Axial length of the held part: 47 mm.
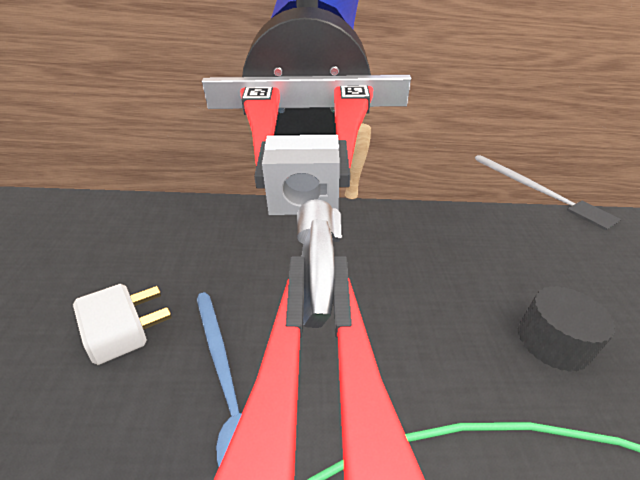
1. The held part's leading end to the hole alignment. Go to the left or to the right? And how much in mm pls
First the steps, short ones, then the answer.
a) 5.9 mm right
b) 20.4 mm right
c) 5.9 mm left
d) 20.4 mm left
Tip at (315, 208), hole at (302, 190)
Gap along the axis ≈ 12.8 mm
Pushed straight in, it lands at (315, 189)
Its miss has a component of 13.6 px to the right
Scale that way ≈ 2.32 px/mm
Offset = 13.6 / 2.32 = 5.9 mm
So: c

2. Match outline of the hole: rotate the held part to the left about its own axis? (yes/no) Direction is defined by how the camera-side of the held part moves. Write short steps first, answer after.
Across its tip, its midline runs from (298, 206) to (333, 210)
Matched to the hole, that would run from (297, 208) to (333, 208)
So it's rolled about 14° to the right
So: Yes

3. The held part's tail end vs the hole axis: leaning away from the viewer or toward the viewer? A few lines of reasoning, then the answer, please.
Tip at (315, 208)
30 mm back along its center line: (316, 276)
If it were straight, that would be at (315, 262)
The difference has a component of 16.9 px away from the viewer
At about 1.88 px/mm, that's 16.9 / 1.88 = 9.0 mm
Its tail end leans asin(9.0 / 30) = 17° that way, so its tip points toward the viewer
So: Away

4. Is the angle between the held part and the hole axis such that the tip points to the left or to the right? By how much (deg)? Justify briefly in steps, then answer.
Tip at (315, 208)
30 mm back along its center line: (316, 276)
If it were straight, that would be at (315, 262)
The difference has a component of 1.8 px to the right
At about 2.78 px/mm, that's 1.8 / 2.78 = 0.6 mm
Its tail end leans asin(0.6 / 30) = 1° that way, so its tip points to the left
So: Left, 1°

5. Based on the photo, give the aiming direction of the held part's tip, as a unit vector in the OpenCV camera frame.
[-0.01, -0.87, 0.49]

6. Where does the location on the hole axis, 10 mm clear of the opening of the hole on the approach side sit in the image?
(301, 204)

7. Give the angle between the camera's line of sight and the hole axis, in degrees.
36°

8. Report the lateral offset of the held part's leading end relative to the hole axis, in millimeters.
5.9 mm
